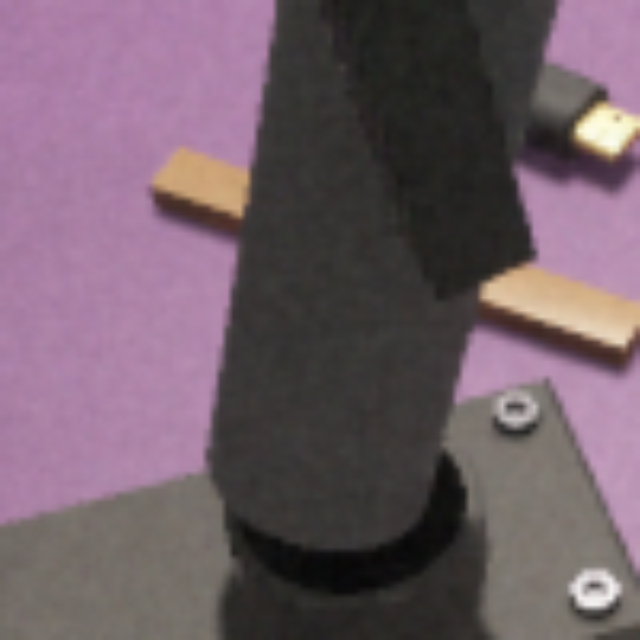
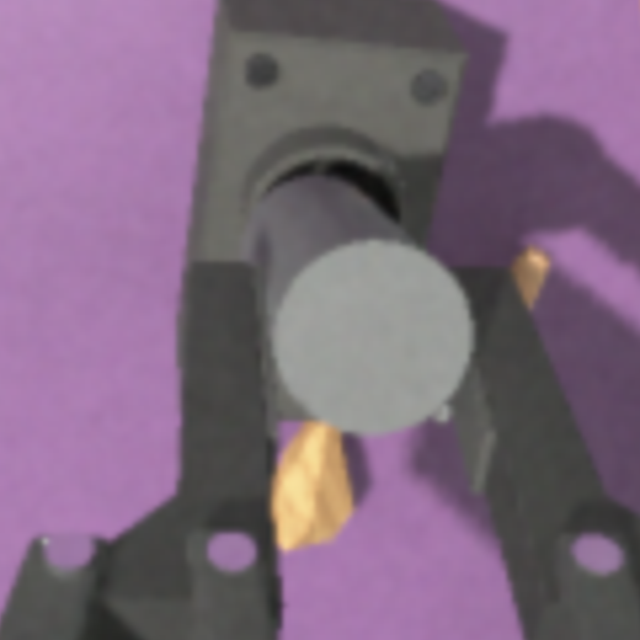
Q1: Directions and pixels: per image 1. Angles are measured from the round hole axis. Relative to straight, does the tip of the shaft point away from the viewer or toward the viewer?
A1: toward
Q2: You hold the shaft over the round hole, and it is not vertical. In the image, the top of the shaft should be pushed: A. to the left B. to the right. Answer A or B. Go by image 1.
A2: A
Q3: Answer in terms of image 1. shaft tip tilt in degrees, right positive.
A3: -17.6
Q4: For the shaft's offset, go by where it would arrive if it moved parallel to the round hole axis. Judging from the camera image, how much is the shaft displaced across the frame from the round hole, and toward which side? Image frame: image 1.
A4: 3 mm toward the left
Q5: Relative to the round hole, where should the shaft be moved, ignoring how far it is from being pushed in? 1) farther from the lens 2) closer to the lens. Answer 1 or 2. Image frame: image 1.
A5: 2
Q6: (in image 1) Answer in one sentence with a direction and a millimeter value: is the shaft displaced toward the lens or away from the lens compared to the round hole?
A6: It is displaced 2 mm away from the lens.
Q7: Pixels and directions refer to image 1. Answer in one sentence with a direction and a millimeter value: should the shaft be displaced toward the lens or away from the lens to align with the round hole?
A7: It should be displaced 2 mm toward the lens.
